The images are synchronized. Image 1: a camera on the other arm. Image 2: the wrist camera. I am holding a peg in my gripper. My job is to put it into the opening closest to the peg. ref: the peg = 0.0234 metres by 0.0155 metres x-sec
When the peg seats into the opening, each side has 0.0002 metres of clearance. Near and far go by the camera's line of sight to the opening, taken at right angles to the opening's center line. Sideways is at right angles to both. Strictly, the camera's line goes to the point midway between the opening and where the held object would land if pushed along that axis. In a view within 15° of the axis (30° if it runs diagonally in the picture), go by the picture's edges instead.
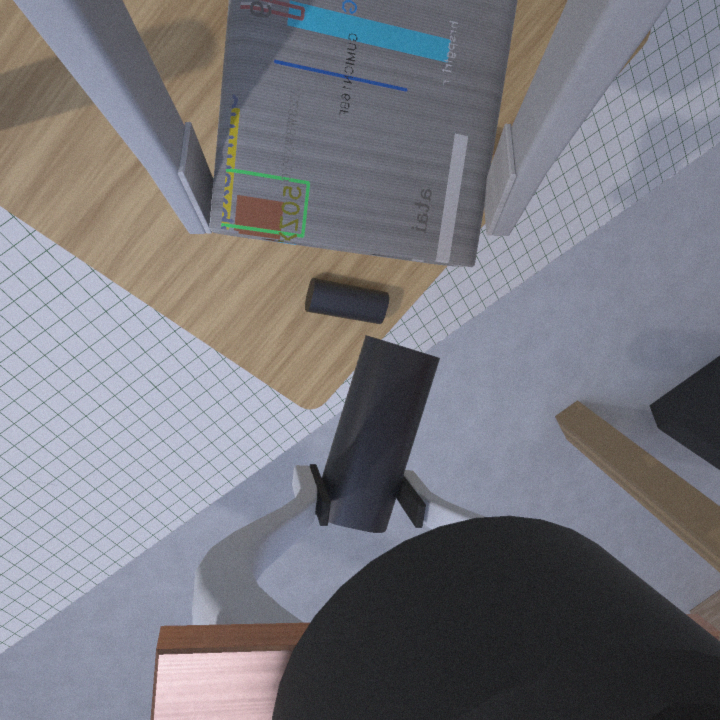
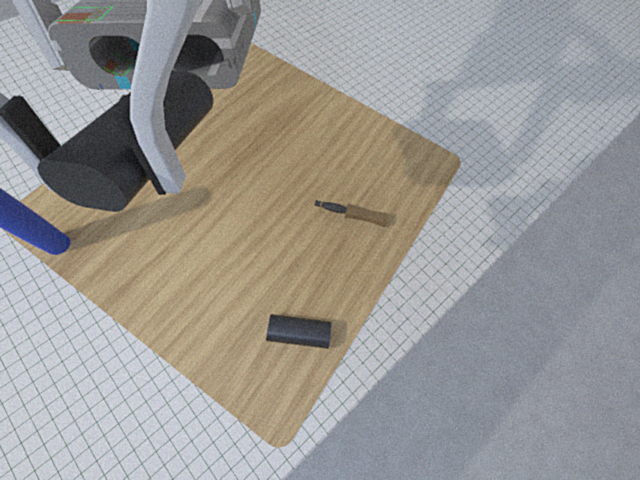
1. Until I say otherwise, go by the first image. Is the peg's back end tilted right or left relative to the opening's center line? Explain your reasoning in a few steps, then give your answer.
Leading end at (402, 346)
50 mm back along its center line: (353, 506)
If it were straight, that would be at (380, 505)
The difference has a component of 26.0 px left
At about 3.3 px/mm, that's 26.0 / 3.3 = 7.9 mm
Its back end leans asin(7.9 / 50) = 9° that way, so its leading end points right
Answer: left

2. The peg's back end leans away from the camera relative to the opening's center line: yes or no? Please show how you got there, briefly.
If it were straight, the peg would be seen about 97° from end-on
It's seen about 89° from end-on
Its back end leans 97 - 89 = 8° toward the camera, so its leading end points away from the camera
Answer: no

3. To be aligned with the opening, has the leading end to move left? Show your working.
Leading end at (402, 346), opening at (411, 259)
Gap along the axis ≈ 25.2 mm
Pushed straight in, it lands at (415, 260)
Its miss has a component of 4.2 px right
Scale that way ≈ 3.5 px/mm
Offset = 4.2 / 3.5 = 1.2 mm
Answer: yes

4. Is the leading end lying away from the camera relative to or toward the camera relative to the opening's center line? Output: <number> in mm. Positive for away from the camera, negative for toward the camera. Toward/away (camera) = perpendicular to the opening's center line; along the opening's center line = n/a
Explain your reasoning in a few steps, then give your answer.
The first image: leading end at (402, 346), opening at (411, 259)
The second image: leading end at (182, 92), opening at (194, 56)
Let g be the gap along the axis, d the offset away from the first image's camera, and s the offset to the right in the first image
s ≈ 1.2 mm
In the first image it looks 25.3 mm out along the axis: 1.0 g + 0.03 d = 25.3
In the second image it looks 2.2 mm across the axis (right is positive): 0.86 d + 0.51 s = 2.2
Solving: g = 25.2 mm, d = 1.8 mm
Answer: 1.8

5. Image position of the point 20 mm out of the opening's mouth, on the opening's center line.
(401, 329)

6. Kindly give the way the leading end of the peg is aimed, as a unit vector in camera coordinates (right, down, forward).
[0.29, -0.96, -0.04]

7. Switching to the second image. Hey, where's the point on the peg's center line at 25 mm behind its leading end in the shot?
(144, 129)

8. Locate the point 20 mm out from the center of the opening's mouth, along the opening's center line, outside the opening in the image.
(180, 81)

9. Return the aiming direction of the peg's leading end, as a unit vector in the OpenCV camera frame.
[0.22, -0.73, 0.64]

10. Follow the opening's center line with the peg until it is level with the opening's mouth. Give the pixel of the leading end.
(199, 59)
